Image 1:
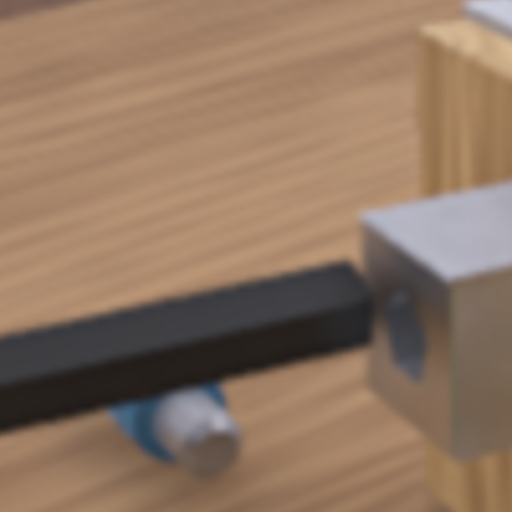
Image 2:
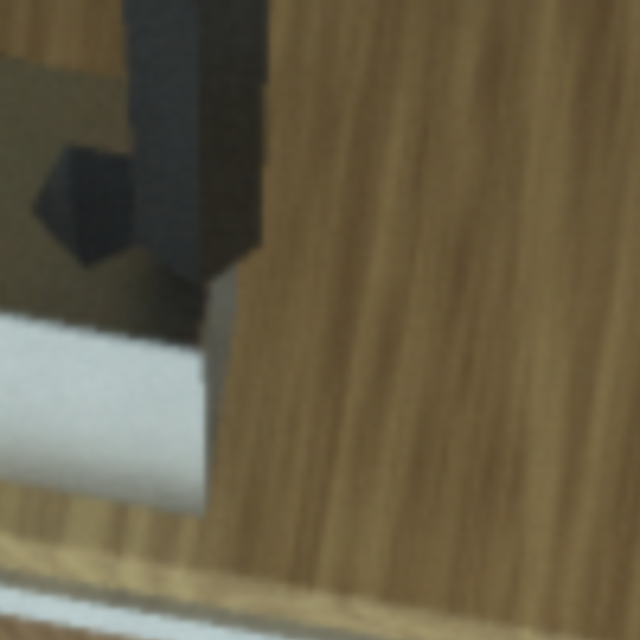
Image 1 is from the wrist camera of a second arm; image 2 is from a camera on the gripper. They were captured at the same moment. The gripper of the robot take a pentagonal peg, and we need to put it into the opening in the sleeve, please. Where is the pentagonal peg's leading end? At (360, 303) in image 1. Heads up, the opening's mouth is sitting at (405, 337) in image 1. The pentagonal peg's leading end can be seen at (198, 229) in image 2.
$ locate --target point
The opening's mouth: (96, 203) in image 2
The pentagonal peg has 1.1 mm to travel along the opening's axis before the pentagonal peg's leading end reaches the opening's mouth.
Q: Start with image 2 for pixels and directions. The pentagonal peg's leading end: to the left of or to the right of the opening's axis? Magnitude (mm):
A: 8.5 mm right
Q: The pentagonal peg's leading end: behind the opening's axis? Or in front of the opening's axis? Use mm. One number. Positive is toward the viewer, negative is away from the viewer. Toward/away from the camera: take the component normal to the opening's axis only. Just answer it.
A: 2.8
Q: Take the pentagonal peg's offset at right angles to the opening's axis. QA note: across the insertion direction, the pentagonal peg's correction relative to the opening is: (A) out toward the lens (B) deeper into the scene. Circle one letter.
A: B
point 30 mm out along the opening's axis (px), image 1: (151, 398)
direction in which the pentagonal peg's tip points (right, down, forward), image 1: [0.88, -0.23, 0.41]
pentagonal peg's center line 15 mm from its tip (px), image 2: (197, 122)
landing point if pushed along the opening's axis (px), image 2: (198, 236)
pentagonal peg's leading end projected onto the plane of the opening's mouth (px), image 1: (369, 301)
